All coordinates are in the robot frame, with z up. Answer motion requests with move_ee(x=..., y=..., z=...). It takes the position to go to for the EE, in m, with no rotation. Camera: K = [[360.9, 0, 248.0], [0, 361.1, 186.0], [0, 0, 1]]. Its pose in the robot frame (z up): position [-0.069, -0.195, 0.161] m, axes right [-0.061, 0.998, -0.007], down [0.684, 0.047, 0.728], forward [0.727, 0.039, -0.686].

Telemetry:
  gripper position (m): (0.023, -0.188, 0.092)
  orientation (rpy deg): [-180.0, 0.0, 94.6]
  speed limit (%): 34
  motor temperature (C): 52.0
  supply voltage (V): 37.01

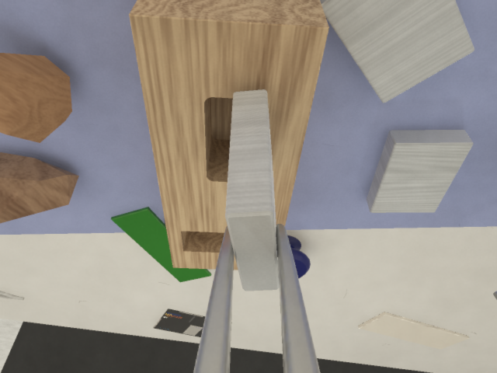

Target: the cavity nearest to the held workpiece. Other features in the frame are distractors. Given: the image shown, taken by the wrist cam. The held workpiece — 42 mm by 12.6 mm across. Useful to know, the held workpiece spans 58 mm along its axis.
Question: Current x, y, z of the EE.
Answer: (0.023, -0.188, 0.092)

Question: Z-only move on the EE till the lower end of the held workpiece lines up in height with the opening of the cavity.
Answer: move_ee(x=0.023, y=-0.188, z=0.089)

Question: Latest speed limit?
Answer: 34%

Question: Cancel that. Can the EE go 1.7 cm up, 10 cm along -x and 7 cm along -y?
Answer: move_ee(x=-0.077, y=-0.258, z=0.109)
